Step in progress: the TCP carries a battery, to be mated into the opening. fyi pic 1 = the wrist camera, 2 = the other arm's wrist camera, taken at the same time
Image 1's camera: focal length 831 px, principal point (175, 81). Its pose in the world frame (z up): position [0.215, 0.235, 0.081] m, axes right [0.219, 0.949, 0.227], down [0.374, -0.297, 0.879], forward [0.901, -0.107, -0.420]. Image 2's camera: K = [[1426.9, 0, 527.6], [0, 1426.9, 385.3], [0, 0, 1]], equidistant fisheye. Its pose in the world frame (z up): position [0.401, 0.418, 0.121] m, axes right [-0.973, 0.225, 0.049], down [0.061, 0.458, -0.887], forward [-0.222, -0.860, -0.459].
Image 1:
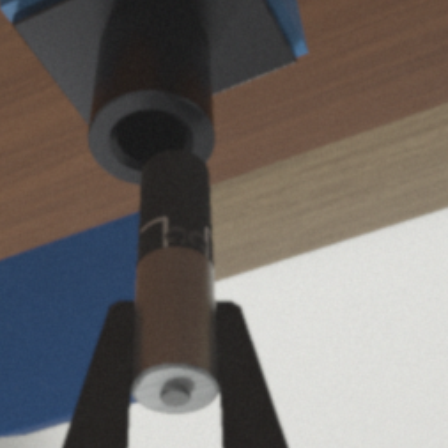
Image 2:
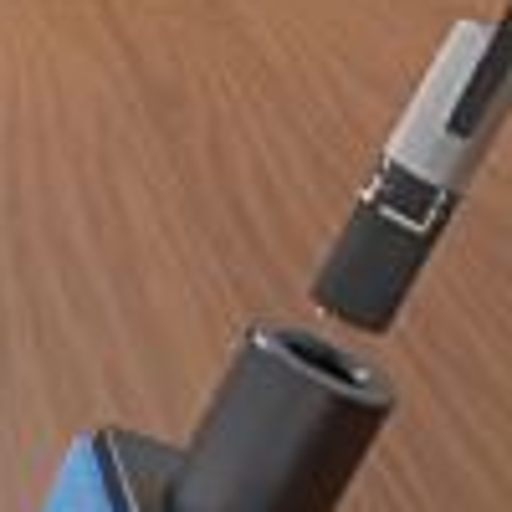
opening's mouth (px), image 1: (151, 141)
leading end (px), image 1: (175, 174)
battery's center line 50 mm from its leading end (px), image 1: (175, 391)
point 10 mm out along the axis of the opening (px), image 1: (150, 174)
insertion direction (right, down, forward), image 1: [0.00, -0.61, 0.79]
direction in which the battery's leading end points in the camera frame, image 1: [0.00, -0.61, 0.79]
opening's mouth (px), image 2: (325, 358)
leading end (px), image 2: (346, 314)
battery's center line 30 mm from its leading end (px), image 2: (437, 150)
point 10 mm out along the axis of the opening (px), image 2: (353, 307)
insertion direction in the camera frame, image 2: [-0.50, 0.84, 0.21]
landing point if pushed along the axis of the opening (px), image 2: (318, 364)
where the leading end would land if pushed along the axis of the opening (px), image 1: (175, 143)
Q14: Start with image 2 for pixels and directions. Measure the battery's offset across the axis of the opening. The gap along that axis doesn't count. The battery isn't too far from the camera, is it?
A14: No, it isn't.
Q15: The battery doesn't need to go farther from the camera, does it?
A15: Yes, it does.
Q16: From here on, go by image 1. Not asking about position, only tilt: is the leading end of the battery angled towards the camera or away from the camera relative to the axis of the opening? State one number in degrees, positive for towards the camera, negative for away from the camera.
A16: 0
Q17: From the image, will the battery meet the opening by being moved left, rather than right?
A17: Yes
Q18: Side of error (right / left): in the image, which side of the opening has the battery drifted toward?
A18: Right
